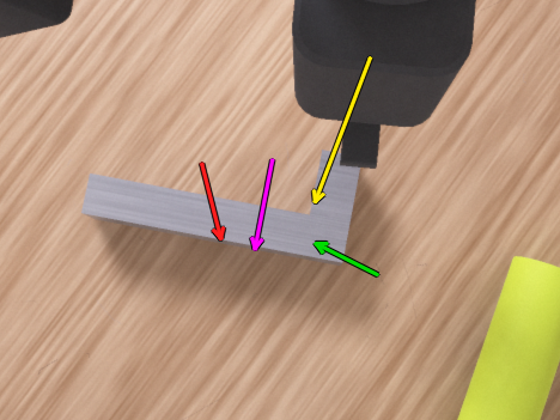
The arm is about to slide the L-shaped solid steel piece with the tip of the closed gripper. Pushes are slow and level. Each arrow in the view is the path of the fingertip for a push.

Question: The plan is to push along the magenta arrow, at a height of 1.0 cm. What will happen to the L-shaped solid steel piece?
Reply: It slides, and turns clockwise by about 20° (seen from above).

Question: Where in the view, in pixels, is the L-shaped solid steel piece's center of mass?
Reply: (241, 214)

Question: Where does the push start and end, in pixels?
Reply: From (272, 160) to (255, 248)
